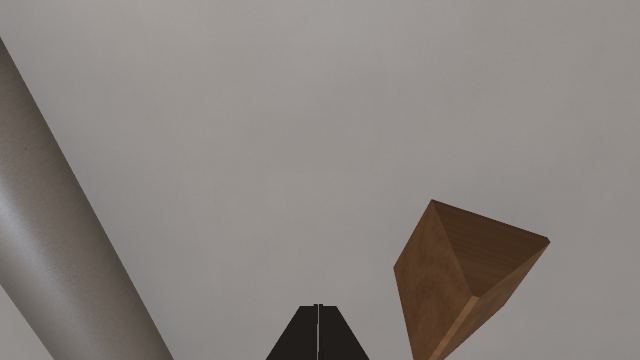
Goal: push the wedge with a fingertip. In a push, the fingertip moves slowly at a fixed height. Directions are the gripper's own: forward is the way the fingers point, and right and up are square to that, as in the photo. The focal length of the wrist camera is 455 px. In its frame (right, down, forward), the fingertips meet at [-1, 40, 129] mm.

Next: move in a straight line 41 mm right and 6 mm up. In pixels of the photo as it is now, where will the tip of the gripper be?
[466, 305]

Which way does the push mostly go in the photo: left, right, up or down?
right

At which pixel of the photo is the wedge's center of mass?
[464, 277]

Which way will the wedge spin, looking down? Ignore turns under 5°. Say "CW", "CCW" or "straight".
CW

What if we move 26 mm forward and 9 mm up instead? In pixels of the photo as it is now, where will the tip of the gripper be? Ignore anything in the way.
[318, 241]

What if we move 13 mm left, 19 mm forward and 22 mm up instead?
[274, 218]

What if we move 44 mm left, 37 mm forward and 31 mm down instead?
[204, 308]

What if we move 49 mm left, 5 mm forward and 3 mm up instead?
[151, 299]

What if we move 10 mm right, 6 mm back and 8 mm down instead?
[353, 358]

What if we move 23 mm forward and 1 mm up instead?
[318, 266]
